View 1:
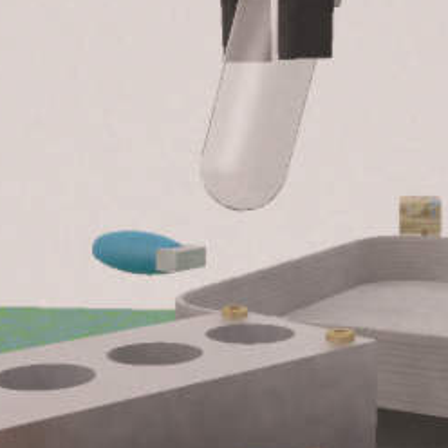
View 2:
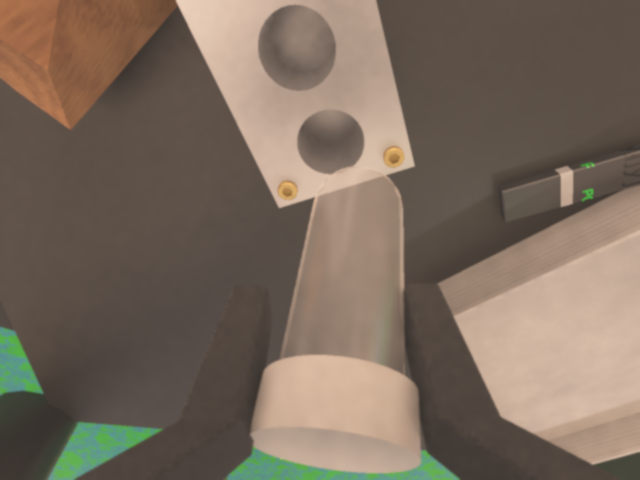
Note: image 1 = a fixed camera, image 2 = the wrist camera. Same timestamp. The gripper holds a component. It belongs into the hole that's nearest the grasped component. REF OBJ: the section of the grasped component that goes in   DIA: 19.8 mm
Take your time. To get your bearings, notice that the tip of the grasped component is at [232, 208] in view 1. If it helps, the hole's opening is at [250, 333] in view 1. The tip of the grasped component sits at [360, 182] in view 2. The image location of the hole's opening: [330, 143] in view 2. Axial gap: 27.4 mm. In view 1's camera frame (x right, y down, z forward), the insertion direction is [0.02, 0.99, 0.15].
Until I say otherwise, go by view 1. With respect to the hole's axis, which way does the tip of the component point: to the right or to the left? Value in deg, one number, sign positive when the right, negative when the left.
-15

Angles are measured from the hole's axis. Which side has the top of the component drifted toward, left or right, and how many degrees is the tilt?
Right, 15°

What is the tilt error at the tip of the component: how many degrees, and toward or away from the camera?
2° away from the camera

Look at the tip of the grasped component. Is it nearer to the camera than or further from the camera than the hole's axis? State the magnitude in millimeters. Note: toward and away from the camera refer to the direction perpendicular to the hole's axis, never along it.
further, 6 mm

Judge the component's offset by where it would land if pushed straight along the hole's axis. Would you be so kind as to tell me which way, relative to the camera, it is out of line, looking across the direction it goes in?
Away from the camera
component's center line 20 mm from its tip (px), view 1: [254, 121]
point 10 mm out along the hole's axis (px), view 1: [249, 289]
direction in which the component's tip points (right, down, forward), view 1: [-0.24, 0.95, 0.19]
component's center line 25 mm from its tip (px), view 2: [351, 266]
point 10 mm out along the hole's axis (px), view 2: [331, 157]
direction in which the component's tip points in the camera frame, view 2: [0.12, -0.74, 0.66]
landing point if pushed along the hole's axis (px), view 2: [353, 140]
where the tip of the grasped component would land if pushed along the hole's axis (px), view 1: [234, 327]

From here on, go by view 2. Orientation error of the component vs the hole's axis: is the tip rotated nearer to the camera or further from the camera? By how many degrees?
nearer, 12°
